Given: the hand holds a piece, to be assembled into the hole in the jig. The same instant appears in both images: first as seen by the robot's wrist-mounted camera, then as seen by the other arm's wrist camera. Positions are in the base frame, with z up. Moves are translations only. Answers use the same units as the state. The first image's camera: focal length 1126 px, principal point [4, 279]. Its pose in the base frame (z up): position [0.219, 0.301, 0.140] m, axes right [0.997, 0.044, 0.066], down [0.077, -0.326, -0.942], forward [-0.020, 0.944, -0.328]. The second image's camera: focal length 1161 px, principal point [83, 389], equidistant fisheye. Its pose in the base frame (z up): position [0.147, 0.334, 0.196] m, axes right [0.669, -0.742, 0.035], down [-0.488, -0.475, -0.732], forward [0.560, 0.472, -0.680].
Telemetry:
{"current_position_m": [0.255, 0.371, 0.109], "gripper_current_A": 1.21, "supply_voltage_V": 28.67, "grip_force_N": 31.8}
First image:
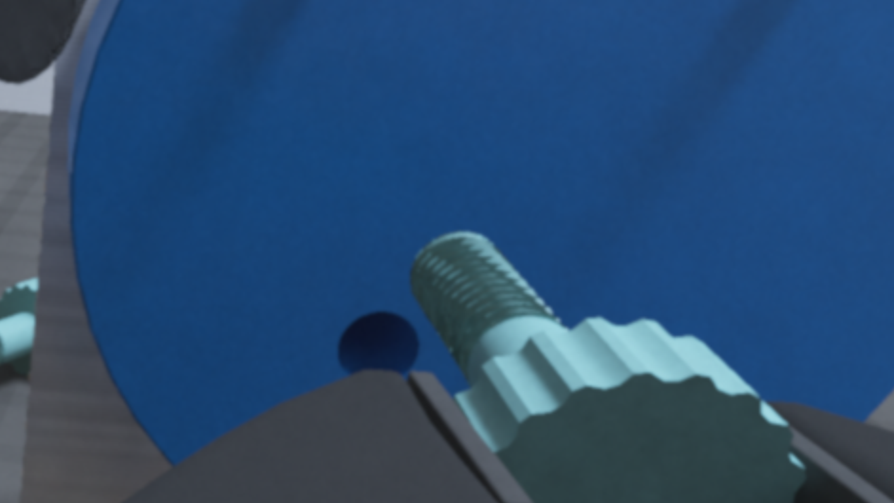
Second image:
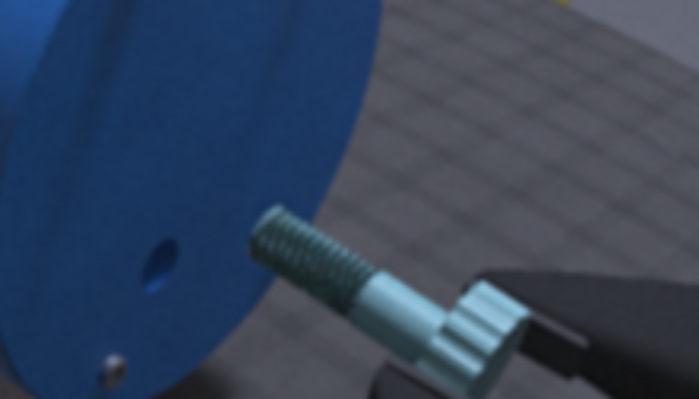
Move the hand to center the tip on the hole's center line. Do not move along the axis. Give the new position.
[0.255, 0.371, 0.095]
